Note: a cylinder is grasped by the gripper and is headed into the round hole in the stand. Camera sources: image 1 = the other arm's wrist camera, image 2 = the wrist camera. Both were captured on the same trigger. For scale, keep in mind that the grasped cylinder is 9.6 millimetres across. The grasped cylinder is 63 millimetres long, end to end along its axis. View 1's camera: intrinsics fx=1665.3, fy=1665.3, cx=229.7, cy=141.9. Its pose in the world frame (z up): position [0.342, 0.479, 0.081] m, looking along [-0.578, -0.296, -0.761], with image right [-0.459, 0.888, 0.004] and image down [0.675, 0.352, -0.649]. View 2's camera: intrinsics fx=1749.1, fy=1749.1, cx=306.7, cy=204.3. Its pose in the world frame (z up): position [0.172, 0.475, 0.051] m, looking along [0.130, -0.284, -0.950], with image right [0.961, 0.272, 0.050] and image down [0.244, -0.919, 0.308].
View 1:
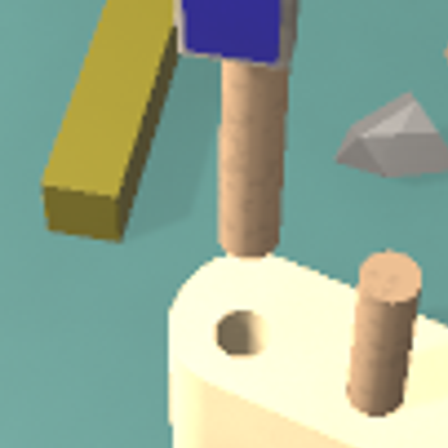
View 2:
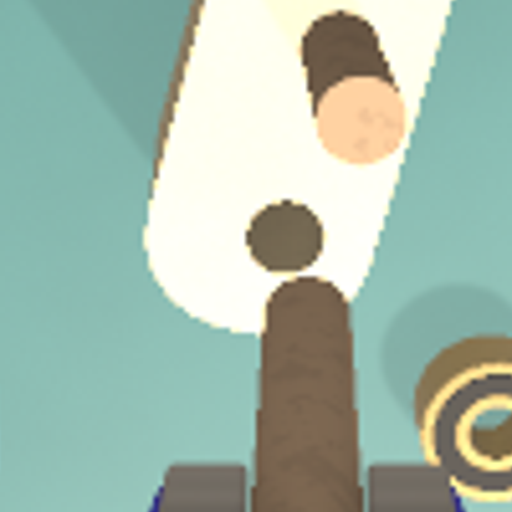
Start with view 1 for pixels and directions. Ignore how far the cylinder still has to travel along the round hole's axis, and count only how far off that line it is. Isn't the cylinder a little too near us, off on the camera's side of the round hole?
Yes
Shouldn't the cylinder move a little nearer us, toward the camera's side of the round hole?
No
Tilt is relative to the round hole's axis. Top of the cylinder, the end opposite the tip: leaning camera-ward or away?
Away
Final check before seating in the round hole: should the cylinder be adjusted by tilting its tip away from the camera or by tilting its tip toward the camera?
It should be adjusted by tilting its tip 2.8° away from the camera.
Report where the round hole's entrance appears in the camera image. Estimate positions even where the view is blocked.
[242, 333]
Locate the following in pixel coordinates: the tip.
[249, 236]
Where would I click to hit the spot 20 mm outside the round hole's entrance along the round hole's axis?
[244, 264]
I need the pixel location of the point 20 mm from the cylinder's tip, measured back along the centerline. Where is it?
[252, 149]
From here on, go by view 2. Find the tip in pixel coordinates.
[307, 316]
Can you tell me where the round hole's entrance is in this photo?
[285, 237]
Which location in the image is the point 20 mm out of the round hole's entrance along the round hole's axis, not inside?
[292, 294]
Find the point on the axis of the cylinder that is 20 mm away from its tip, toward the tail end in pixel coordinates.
[307, 391]
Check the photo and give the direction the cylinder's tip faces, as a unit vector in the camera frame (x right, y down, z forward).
[0.00, -0.31, 0.95]
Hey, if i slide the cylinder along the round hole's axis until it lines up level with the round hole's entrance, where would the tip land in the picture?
[295, 230]
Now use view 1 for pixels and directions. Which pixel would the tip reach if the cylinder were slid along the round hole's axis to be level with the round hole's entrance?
[247, 340]
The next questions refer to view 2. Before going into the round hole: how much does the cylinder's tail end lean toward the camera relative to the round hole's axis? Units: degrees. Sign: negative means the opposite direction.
0.5
